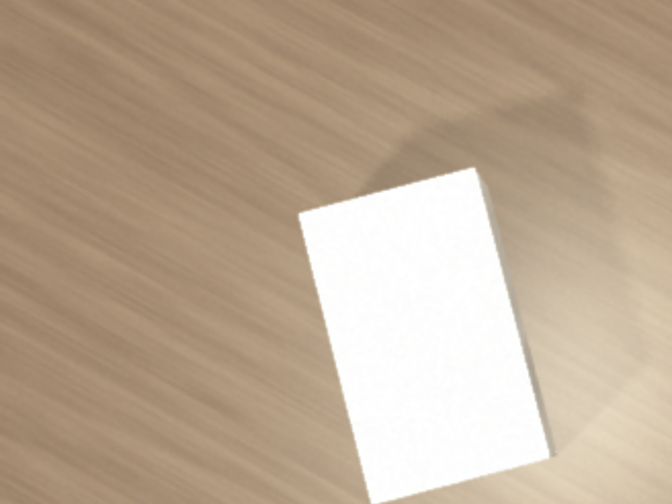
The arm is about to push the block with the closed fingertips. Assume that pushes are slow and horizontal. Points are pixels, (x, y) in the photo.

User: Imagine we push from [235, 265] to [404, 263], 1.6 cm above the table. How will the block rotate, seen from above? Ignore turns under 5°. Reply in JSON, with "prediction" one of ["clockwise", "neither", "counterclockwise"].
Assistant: {"prediction": "clockwise"}
